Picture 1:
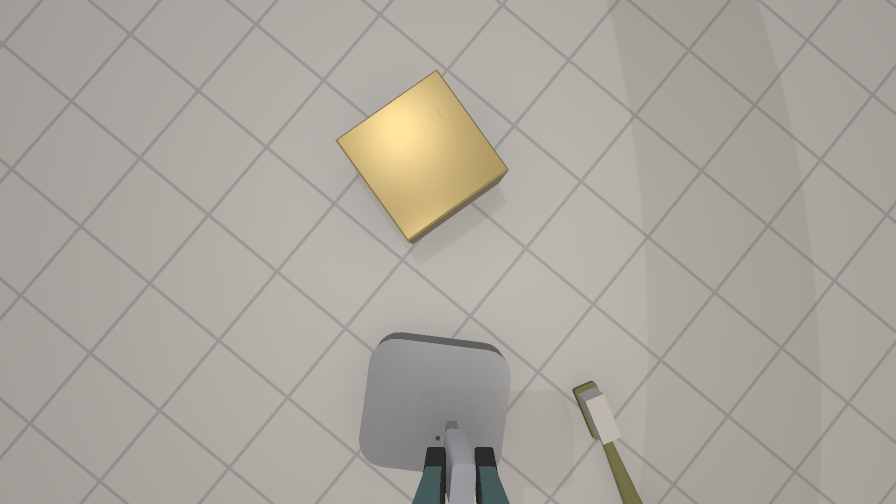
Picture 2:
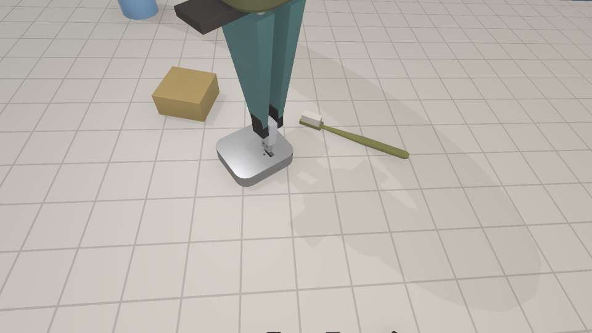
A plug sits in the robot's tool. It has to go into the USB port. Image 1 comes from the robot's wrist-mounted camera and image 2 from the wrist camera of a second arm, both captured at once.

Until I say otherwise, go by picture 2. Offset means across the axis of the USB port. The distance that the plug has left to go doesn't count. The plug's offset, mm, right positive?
-2.1 mm
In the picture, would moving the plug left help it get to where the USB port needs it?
No
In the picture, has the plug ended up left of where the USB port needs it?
Yes
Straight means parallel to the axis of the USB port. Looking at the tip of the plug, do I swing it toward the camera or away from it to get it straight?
Away
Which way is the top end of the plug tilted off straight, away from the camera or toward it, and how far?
Away from the camera, 3 degrees
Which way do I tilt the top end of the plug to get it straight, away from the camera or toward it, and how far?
Toward the camera, 3 degrees
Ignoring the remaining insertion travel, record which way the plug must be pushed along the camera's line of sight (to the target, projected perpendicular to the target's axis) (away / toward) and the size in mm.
Toward, 2.9 mm
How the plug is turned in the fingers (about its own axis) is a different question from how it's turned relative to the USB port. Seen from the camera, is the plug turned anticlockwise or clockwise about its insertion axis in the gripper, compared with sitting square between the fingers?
Clockwise
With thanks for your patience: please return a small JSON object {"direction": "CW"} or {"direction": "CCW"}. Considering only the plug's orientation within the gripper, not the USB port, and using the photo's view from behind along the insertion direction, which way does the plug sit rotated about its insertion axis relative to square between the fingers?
{"direction": "CW"}
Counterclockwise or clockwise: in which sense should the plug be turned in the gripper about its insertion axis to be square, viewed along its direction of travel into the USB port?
Counterclockwise
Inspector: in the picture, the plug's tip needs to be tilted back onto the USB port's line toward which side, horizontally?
Right
